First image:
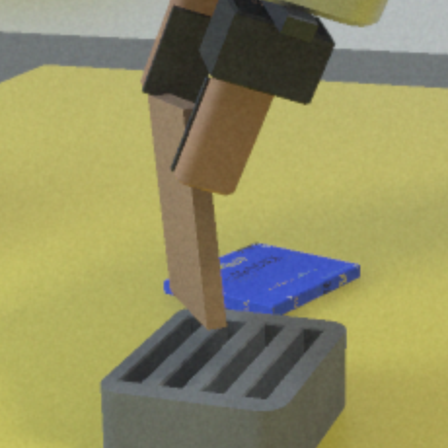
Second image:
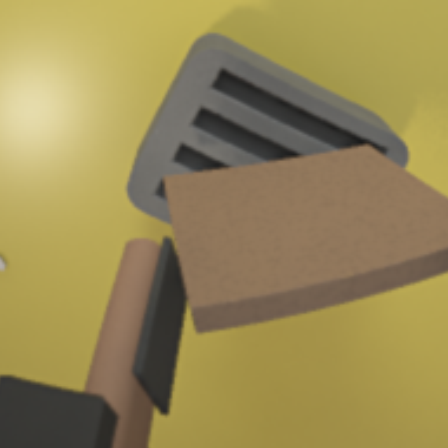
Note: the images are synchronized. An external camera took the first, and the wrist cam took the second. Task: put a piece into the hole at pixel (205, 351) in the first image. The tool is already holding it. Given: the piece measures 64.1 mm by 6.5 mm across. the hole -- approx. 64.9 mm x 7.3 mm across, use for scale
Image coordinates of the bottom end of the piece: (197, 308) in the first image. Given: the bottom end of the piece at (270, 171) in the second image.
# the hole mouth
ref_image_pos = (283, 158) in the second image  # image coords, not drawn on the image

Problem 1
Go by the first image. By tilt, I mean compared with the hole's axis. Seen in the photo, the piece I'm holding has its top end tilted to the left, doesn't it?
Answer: Yes
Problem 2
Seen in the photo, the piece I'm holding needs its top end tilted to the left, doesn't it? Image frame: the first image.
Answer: No
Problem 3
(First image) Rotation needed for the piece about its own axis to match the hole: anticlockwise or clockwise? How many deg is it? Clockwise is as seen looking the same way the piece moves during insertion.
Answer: Clockwise, 33°
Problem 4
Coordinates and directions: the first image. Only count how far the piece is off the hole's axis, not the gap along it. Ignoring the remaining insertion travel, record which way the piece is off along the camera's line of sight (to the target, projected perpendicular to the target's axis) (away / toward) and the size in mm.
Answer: Toward, 6.7 mm
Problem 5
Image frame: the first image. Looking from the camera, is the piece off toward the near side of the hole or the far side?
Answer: Near side
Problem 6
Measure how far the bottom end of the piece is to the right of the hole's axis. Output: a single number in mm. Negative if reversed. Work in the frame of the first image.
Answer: -2.5
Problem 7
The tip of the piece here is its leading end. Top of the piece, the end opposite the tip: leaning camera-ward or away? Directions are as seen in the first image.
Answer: Away
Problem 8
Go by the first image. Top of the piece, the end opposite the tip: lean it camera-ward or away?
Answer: Camera-ward
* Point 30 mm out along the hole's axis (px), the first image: (203, 268)
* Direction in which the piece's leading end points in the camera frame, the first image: [0.11, 0.96, 0.24]
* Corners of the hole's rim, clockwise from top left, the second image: (201, 107), (369, 184), (358, 201), (191, 125)
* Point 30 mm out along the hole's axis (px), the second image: (297, 197)
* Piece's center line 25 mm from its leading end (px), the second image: (293, 202)
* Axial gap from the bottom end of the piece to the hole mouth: 18.3 mm
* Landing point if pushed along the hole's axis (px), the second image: (264, 149)
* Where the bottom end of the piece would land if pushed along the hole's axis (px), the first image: (198, 358)
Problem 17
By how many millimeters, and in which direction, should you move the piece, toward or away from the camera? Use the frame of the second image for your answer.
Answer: 5.0 mm away from the camera
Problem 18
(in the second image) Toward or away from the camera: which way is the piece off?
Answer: Toward the camera
